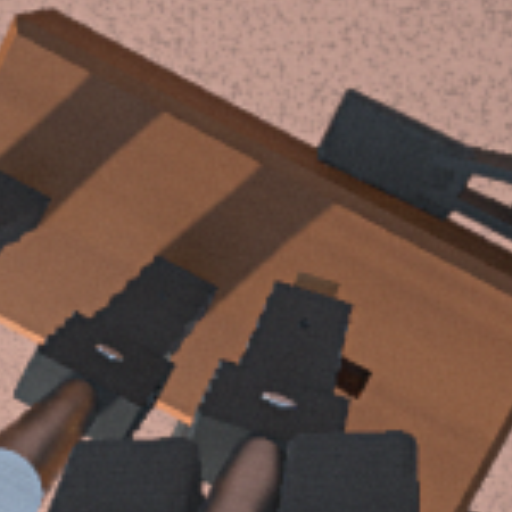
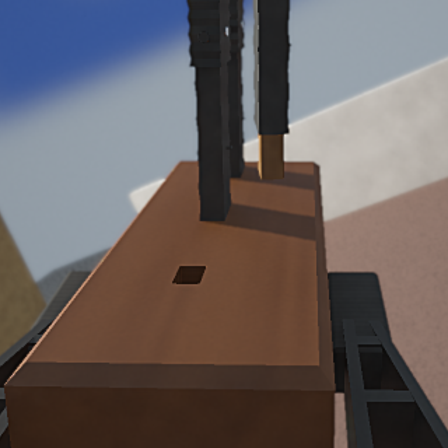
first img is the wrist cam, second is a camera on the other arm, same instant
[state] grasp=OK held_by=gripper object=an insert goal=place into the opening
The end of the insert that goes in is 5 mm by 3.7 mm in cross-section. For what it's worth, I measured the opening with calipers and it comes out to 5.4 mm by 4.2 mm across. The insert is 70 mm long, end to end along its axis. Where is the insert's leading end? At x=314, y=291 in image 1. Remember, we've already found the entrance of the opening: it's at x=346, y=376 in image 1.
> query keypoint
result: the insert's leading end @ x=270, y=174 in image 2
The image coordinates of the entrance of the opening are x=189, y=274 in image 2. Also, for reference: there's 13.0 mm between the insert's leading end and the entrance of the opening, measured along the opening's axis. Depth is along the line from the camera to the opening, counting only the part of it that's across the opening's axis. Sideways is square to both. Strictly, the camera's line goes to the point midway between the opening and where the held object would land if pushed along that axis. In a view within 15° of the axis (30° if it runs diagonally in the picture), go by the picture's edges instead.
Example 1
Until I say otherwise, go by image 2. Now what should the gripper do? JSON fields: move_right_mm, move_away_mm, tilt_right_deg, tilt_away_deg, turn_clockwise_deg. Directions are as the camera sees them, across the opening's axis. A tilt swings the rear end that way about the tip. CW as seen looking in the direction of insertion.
{"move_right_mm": -13.1, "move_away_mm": -6.9, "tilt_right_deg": 0, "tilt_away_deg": 3, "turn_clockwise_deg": 10}
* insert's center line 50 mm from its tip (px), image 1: x=257, y=466
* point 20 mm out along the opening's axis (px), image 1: x=326, y=435
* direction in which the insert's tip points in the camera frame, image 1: [0.02, -0.09, 1.00]
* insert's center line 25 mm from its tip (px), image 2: x=270, y=19
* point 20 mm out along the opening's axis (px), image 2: x=184, y=147
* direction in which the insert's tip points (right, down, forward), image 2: [-0.01, 0.97, 0.23]
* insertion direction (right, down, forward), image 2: [0.00, 0.98, 0.19]
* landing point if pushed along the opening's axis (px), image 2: x=271, y=248
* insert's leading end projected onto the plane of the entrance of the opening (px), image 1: x=328, y=263
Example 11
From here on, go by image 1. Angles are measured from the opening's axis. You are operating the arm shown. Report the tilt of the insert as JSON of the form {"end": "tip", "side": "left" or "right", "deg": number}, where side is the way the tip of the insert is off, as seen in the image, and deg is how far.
{"end": "tip", "side": "left", "deg": 3}
